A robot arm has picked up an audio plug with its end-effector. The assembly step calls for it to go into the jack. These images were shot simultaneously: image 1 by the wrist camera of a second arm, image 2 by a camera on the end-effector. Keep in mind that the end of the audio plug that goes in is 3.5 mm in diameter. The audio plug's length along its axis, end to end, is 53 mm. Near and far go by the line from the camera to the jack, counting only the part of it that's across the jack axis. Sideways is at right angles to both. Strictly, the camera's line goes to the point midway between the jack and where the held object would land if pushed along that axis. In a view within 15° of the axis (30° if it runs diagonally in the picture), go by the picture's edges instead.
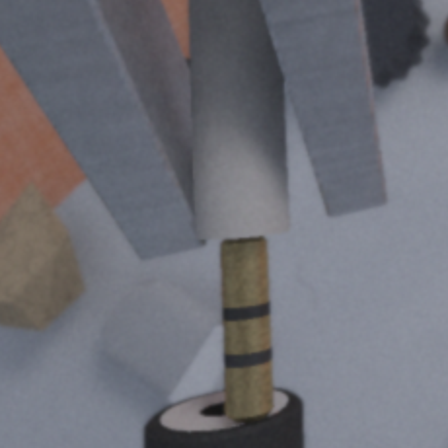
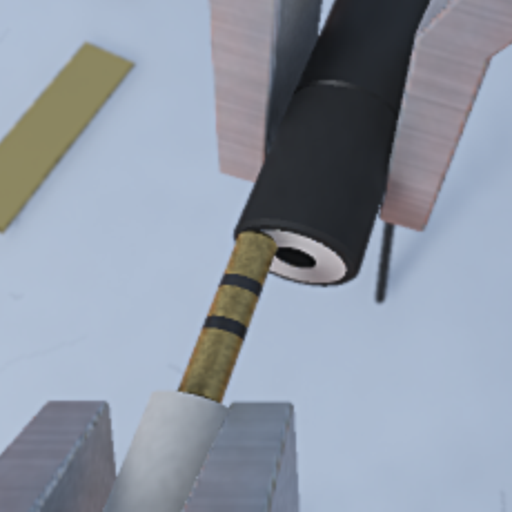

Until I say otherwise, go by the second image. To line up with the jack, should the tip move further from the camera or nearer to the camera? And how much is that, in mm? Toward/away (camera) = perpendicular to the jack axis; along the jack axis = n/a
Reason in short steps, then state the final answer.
The second image: tip at (259, 236), jack at (295, 257)
The first image: tip at (250, 417), jack at (226, 408)
Let g be the gap along the axis, d the offset away from the second image's camera, and s the offset to the right in the second image
s ≈ -3.6 mm
In the second image it looks -0.7 mm out along the axis: 0.92 g + 0.39 d + 0.01 s = -0.7
In the first image it looks 1.7 mm across the axis (right is positive): 0.56 d - 0.83 s = 1.7
Solving: g = 0.3 mm, d = -2.3 mm
So: Further, 2.3 mm
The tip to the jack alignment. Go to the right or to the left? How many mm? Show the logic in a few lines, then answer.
Tip at (259, 236), jack at (295, 257)
Gap along the axis ≈ 0.2 mm
Pushed straight in, it lands at (260, 234)
Its miss has a component of 40.4 px to the left
Scale that way ≈ 11.36 px/mm
Offset = 40.4 / 11.36 = 3.6 mm
So: Right, 3.6 mm
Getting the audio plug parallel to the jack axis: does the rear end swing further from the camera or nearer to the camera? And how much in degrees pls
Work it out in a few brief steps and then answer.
Tip at (259, 236)
10 mm back along its center line: (215, 353)
If it were straight, that would be at (212, 351)
The difference has a component of 0.9 px further from the camera
At about 3.98 px/mm, that's 0.9 / 3.98 = 0.2 mm
Its rear end leans asin(0.2 / 10) = 1° that way, so its tip points nearer to the camera
So: Nearer, 1°
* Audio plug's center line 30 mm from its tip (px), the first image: (236, 33)
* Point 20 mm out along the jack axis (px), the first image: (220, 161)
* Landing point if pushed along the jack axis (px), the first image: (250, 419)
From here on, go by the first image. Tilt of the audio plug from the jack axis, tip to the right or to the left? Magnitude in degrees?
Right, 1°
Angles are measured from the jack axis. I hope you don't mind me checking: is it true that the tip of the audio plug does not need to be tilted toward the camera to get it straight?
Yes
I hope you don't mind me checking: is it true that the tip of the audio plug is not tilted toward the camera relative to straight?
No
